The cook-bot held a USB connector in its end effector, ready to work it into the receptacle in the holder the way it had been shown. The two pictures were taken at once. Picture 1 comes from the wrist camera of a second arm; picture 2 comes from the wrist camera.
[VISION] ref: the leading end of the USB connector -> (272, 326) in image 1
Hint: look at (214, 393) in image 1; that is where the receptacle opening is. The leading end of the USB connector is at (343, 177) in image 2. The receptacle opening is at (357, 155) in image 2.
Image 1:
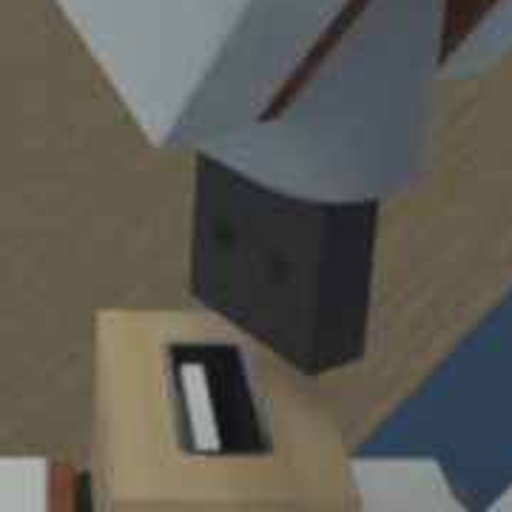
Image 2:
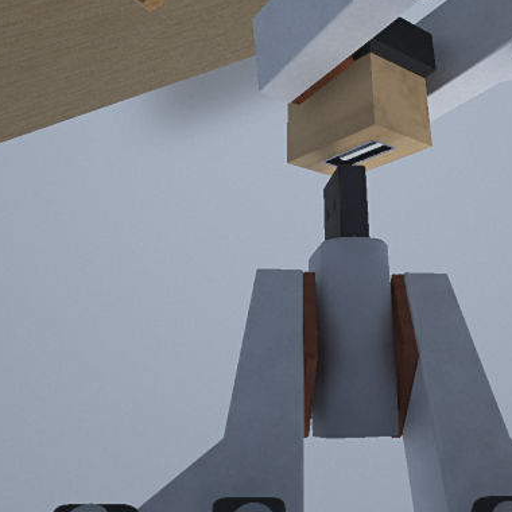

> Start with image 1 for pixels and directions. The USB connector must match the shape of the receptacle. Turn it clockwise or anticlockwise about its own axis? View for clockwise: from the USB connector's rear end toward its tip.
Clockwise
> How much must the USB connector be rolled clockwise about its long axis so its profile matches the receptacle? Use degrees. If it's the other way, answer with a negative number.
30
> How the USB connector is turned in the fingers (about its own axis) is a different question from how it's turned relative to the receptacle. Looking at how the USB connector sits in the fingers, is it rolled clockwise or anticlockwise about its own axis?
Clockwise
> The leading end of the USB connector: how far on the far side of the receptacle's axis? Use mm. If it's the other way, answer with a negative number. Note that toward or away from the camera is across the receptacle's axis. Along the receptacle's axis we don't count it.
1
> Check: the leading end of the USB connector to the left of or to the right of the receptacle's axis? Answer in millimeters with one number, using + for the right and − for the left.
3
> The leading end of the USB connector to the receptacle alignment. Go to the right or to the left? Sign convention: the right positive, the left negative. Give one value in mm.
-3
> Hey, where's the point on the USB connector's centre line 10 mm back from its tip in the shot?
(284, 179)
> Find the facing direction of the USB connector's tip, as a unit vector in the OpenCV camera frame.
[-0.03, 0.95, 0.30]
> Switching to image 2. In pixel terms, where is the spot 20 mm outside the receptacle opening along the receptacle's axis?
(363, 274)
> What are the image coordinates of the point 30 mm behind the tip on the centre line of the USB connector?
(351, 377)
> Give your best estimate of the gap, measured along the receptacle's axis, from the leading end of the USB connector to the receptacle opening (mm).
5 mm
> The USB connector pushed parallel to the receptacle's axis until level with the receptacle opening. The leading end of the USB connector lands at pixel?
(342, 150)
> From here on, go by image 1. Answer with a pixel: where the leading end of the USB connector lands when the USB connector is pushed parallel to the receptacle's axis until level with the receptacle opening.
(267, 392)
